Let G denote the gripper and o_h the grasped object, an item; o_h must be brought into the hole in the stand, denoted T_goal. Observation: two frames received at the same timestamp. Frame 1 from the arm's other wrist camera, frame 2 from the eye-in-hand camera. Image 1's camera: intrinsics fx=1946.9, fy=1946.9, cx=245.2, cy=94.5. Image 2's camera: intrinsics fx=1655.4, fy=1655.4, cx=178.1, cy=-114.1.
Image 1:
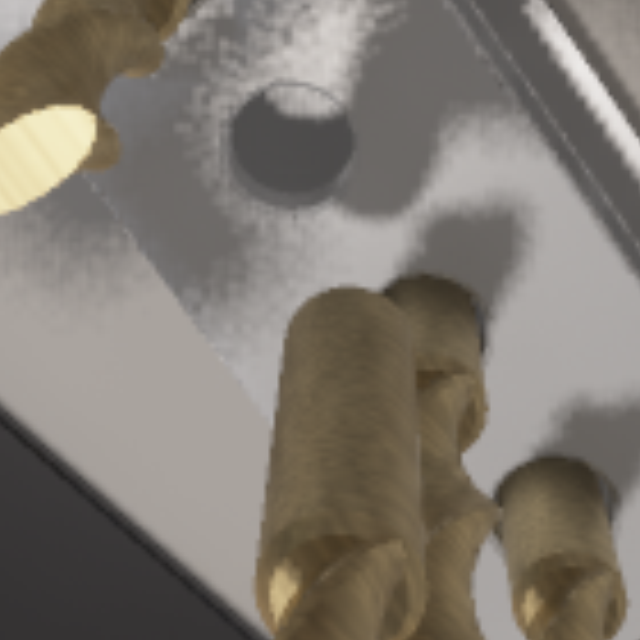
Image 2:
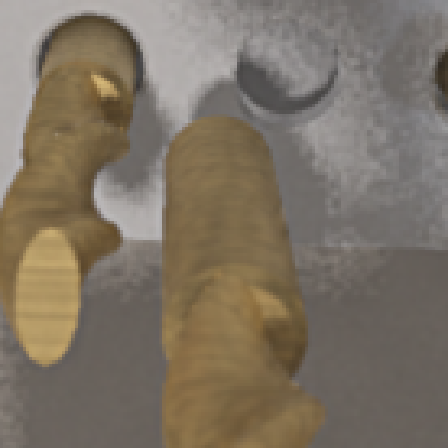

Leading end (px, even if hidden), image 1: (349, 342)
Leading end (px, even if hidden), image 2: (218, 165)
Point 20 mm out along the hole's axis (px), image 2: (303, 119)
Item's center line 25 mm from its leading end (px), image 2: (226, 249)
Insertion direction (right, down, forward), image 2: [-0.01, -0.13, 0.99]
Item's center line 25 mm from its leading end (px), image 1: (344, 464)
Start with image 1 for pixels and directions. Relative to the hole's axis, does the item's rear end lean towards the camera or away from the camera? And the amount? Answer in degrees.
0°
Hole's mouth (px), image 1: (290, 150)
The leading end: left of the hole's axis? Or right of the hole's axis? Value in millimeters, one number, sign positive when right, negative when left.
7.3
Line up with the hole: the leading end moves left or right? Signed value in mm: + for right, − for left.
-7.3
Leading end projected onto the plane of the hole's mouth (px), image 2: (209, 81)
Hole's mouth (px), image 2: (290, 75)
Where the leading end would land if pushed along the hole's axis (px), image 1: (353, 220)
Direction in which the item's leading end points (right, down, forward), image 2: [-0.01, -0.13, 0.99]
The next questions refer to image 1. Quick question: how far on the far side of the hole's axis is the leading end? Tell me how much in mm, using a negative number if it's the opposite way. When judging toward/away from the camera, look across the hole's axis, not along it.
7.1
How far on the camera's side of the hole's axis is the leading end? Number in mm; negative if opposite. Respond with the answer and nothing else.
-7.1
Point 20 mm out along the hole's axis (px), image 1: (281, 208)
